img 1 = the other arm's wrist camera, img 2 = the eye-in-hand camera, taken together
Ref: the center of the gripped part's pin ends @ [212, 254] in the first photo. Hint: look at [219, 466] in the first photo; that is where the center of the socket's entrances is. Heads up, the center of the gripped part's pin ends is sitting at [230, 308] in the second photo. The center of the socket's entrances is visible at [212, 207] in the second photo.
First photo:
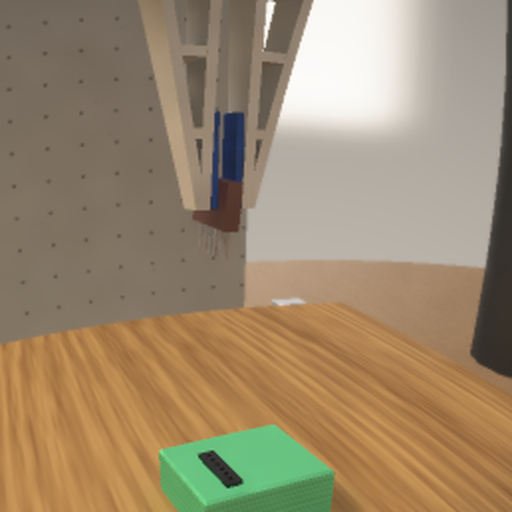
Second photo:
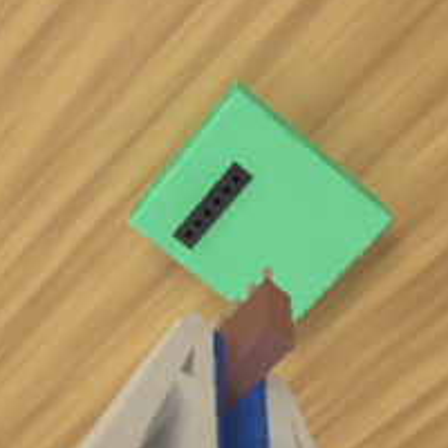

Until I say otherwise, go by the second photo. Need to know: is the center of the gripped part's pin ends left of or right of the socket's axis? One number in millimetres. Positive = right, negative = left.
4.2
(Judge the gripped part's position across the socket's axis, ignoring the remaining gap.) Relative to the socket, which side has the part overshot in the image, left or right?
Right
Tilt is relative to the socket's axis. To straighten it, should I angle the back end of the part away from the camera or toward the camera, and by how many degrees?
Toward the camera, 5 degrees
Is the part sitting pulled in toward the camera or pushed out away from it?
Pulled in toward the camera, 4.7 mm.
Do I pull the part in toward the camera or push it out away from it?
Push it out away from the camera, 4.7 mm.
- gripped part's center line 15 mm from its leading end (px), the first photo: [216, 205]
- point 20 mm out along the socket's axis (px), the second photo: [210, 234]
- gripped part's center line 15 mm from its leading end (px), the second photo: [227, 359]
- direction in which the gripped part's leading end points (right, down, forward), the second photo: [0.07, -0.45, 0.89]
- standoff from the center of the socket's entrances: 70.2 mm
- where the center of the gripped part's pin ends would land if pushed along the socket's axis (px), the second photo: [230, 188]
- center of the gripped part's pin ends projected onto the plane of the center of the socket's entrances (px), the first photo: [213, 458]
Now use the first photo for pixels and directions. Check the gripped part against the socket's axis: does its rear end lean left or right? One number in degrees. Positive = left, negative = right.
-3
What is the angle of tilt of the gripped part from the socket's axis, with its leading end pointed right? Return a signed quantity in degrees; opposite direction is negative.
-3
